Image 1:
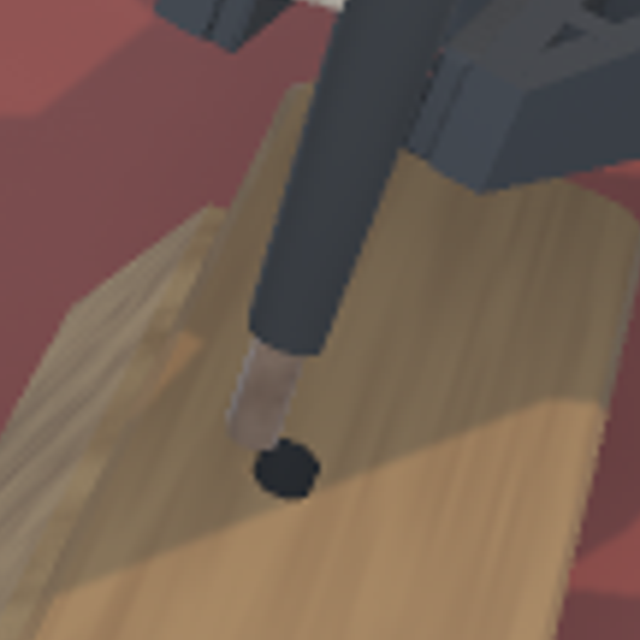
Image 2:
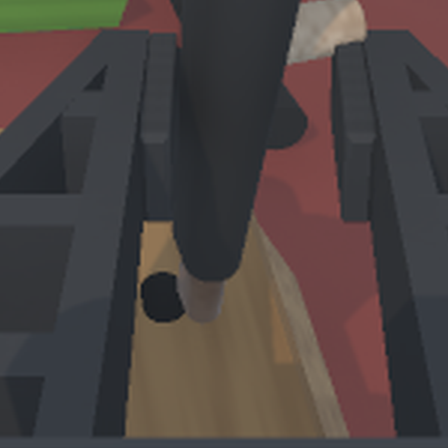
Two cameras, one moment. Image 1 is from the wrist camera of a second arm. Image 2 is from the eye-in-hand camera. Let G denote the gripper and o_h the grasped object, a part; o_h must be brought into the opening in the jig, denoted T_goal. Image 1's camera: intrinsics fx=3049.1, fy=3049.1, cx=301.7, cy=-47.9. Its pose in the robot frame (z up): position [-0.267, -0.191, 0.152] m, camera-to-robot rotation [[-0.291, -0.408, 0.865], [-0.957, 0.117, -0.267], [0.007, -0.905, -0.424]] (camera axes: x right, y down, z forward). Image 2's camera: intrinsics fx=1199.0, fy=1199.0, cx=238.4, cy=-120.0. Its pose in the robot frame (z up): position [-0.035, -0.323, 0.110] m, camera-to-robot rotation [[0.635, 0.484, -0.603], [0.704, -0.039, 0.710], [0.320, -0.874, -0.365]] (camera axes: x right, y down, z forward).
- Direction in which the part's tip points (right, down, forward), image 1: [-0.30, 0.91, 0.30]
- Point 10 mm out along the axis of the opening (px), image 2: (160, 221)
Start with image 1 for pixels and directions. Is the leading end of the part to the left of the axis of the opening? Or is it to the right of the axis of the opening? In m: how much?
Left, 0.003 m
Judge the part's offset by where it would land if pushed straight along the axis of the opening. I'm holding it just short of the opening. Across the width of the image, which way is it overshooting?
To the left.
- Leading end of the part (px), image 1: (251, 430)
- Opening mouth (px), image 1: (286, 468)
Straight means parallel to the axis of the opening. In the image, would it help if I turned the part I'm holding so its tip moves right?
No
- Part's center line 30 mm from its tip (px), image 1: (378, 57)
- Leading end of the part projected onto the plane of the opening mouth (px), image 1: (248, 437)
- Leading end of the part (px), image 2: (198, 298)
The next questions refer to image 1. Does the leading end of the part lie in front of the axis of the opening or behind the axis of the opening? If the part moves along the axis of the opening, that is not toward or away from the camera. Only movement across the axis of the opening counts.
Behind
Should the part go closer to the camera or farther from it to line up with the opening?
Closer
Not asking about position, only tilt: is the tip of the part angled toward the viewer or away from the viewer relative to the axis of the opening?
Toward
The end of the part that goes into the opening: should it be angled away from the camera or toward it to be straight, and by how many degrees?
Away from the camera, 10°
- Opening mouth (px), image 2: (163, 296)
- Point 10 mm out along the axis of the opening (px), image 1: (332, 362)
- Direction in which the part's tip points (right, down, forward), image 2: [-0.10, 0.81, 0.58]
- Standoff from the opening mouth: 0.001 m
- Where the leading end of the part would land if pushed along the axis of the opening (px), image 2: (199, 303)
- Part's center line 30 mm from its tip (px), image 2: (226, 87)
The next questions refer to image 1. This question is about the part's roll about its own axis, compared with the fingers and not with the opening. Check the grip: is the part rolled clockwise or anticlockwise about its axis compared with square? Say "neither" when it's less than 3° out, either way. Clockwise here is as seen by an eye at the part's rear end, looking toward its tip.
Anticlockwise
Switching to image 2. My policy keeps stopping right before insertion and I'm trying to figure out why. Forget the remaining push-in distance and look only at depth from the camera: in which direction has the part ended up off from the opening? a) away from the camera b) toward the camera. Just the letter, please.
b
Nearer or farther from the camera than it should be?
nearer
